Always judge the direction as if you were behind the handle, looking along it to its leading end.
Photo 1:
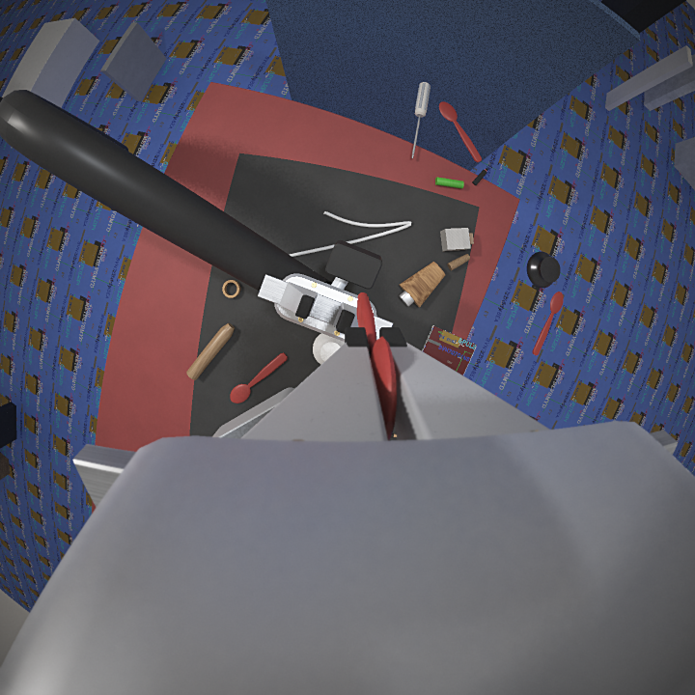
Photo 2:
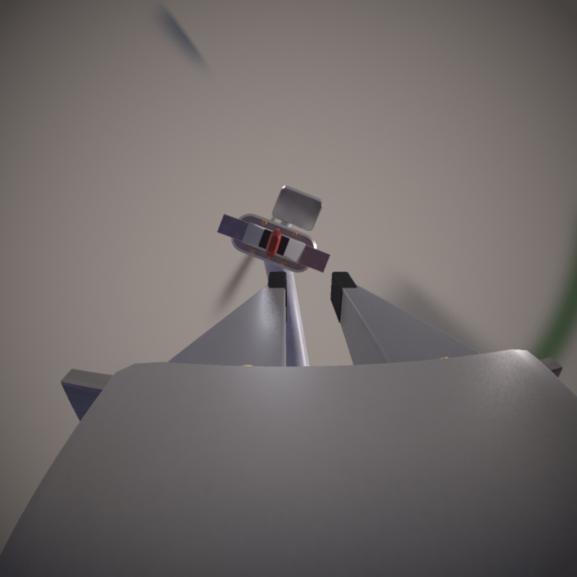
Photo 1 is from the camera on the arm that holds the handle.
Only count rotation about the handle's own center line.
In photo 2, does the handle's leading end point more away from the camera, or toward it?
toward
